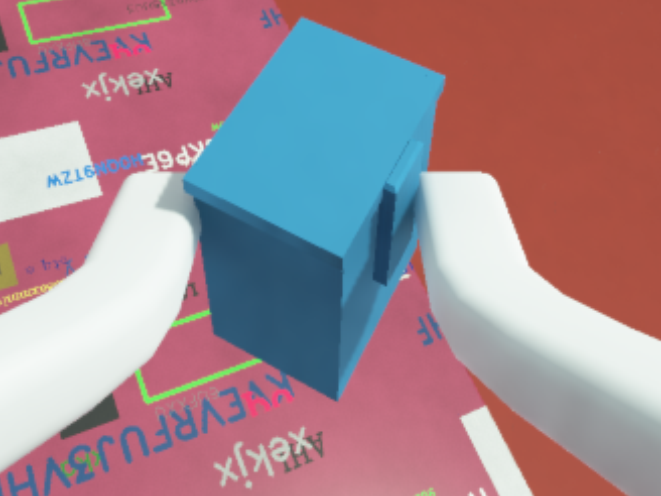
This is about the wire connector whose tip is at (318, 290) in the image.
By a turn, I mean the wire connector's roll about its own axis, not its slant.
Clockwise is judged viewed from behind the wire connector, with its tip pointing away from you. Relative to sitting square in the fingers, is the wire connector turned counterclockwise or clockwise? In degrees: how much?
Clockwise, 28 deg

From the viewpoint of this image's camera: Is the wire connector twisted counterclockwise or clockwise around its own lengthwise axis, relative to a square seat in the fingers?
Clockwise

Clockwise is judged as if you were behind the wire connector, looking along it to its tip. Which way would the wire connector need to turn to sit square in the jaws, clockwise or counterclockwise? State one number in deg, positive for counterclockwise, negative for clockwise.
28
